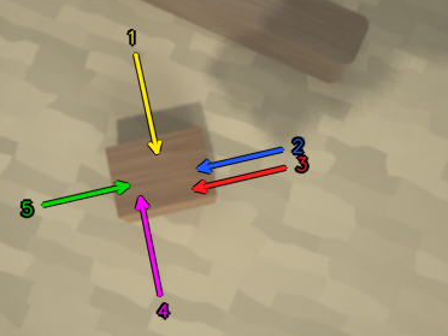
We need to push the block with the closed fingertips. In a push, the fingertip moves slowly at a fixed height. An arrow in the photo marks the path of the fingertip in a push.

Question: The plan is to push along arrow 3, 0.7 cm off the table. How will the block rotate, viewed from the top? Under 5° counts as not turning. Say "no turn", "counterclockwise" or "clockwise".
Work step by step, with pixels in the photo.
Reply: The push goes from (284, 167) to (195, 188).
In the photo, it goes mostly left.
The center of mass is at (163, 176).
The push's line passes below the center of mass.
Pushing left, below the center of mass, turns it clockwise.
Answer: clockwise
